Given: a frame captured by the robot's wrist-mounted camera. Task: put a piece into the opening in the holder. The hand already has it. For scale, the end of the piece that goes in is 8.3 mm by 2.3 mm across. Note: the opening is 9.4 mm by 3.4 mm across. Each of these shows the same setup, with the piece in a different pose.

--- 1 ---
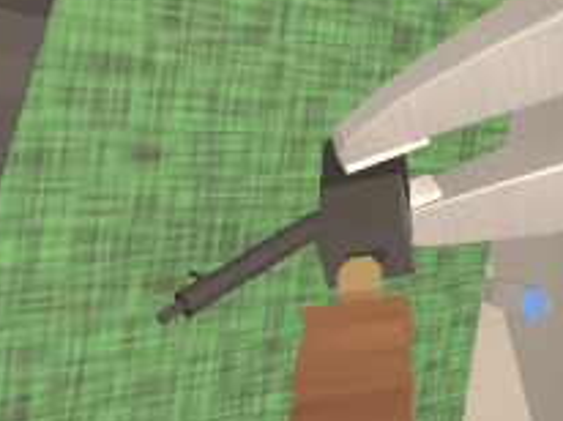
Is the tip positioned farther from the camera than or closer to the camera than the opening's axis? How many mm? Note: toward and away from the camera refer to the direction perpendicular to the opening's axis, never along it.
6 mm closer
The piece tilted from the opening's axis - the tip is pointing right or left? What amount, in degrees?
1 deg right

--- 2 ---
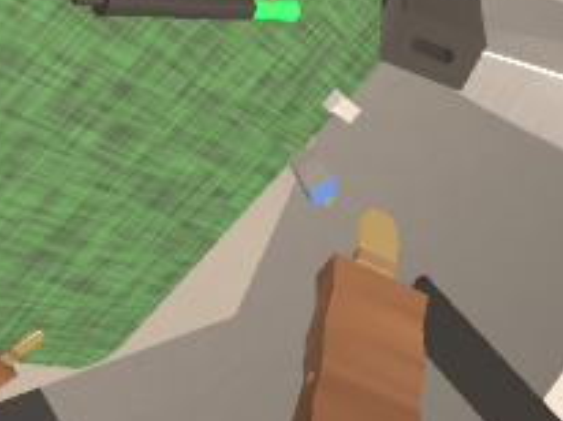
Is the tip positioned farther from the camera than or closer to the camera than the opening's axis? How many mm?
22 mm farther
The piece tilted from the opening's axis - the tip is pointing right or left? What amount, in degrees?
3 deg right

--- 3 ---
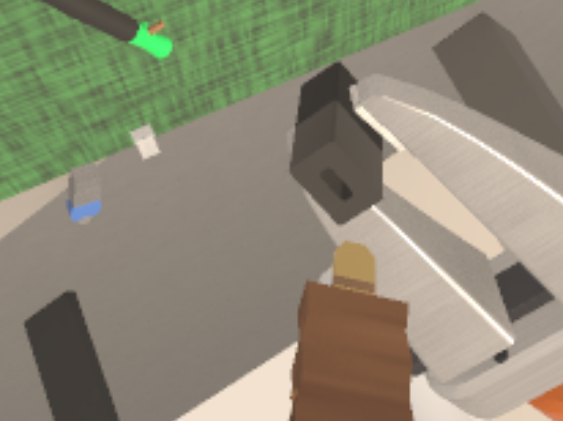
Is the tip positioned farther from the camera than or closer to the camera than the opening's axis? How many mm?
3 mm closer
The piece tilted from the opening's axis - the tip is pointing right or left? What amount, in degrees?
0 deg

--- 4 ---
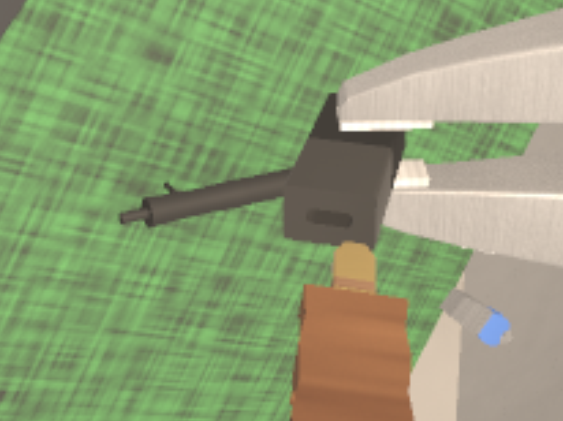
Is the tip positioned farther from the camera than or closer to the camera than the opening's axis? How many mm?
2 mm farther
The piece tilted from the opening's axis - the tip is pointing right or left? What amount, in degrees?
10 deg left

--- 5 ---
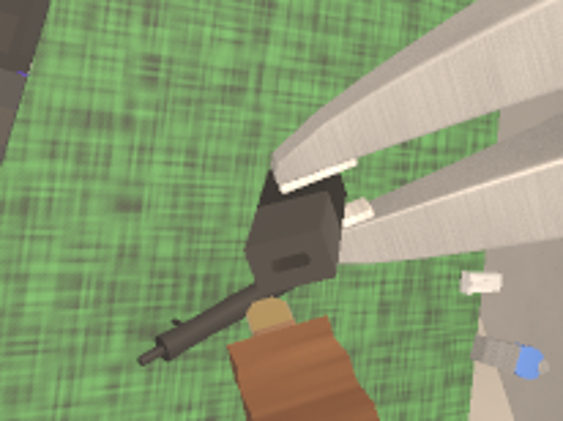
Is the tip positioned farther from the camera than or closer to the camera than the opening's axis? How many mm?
7 mm closer
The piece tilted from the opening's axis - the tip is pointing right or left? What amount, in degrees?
17 deg left

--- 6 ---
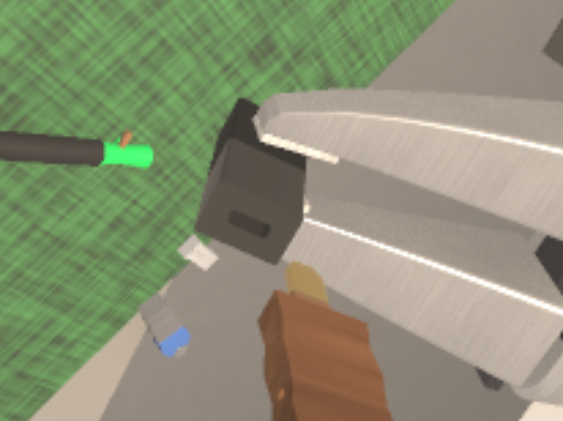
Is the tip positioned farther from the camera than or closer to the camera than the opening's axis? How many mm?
4 mm farther
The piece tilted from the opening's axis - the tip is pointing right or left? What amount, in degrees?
8 deg left

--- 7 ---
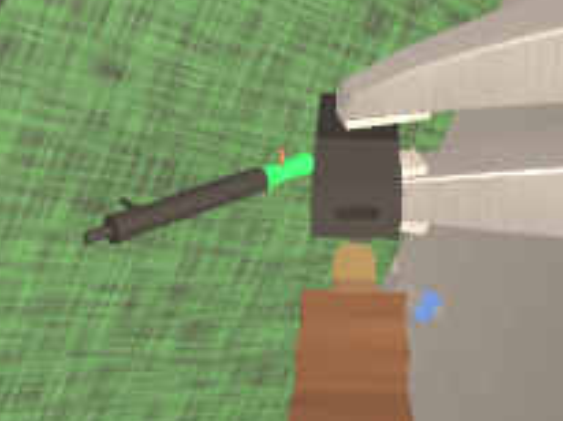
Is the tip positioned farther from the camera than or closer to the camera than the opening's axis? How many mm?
0 mm
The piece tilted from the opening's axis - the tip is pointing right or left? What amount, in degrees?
0 deg

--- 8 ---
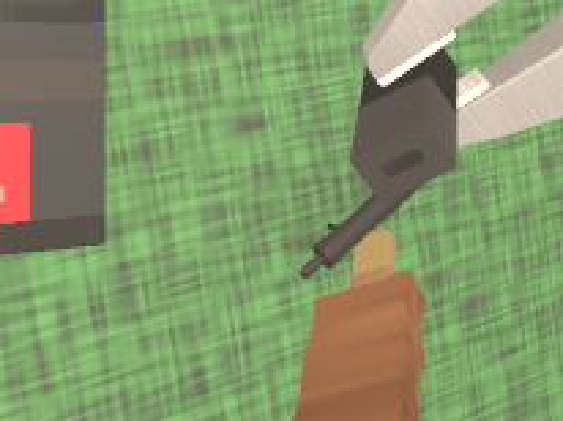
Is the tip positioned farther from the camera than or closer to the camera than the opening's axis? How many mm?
7 mm farther
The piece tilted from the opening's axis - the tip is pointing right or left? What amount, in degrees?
0 deg
